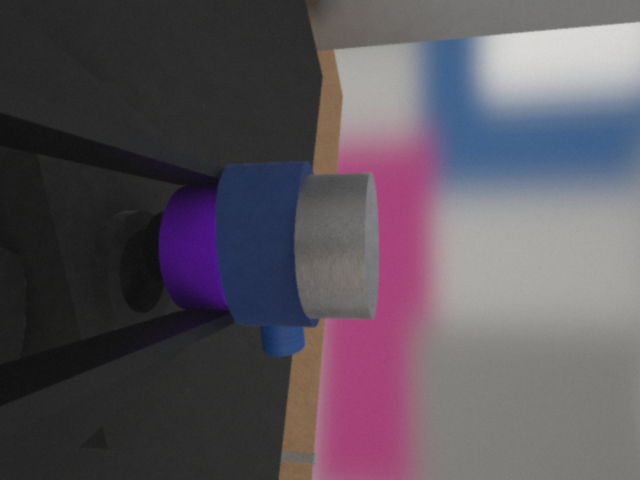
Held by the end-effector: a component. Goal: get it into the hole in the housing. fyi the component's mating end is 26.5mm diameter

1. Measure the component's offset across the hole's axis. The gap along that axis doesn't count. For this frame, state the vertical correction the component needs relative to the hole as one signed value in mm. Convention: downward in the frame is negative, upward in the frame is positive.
-8 mm

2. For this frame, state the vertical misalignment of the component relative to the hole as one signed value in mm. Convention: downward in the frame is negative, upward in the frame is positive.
+8 mm

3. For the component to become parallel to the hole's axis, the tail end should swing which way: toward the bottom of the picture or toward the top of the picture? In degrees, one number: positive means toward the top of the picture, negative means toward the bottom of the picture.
0

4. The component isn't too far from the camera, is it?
Yes, it is.

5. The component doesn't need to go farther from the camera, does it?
No, it doesn't.
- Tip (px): (162, 247)
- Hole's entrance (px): (144, 271)
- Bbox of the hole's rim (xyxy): [119, 229, 165, 313]
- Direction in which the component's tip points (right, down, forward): [-0.98, 0.01, 0.20]
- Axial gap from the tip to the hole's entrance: 6 mm
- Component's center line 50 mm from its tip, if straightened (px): (296, 246)
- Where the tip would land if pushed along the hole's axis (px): (148, 247)
